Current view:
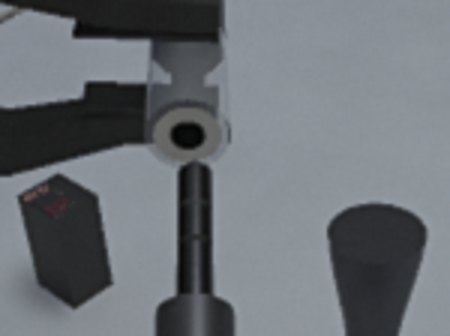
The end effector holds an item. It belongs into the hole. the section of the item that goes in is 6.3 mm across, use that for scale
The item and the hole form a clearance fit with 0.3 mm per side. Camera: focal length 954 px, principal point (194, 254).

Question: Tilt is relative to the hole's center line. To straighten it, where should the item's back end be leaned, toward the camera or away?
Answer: It should be leaned toward the camera.
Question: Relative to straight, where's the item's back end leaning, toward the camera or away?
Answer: It's leaning away from the camera.
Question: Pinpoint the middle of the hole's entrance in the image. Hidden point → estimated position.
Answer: (187, 135)
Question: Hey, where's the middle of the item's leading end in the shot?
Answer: (194, 168)
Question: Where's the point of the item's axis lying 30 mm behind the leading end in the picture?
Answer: (194, 313)
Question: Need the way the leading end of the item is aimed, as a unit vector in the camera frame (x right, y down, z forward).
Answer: [0.00, -0.84, 0.54]
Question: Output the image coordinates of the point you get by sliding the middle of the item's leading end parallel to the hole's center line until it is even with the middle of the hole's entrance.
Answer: (194, 132)
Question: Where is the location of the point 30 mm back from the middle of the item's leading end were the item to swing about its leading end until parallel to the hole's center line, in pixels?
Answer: (195, 289)
